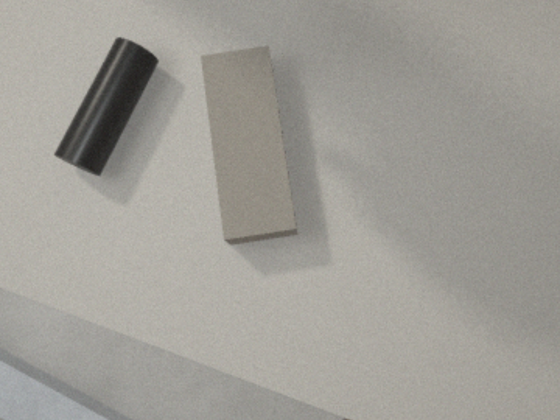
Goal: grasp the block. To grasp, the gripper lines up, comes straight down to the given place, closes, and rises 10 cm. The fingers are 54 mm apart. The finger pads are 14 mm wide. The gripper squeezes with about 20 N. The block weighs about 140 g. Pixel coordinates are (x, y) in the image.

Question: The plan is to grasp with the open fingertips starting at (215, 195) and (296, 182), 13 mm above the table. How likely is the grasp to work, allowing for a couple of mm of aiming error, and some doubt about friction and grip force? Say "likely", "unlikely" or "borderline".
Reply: likely
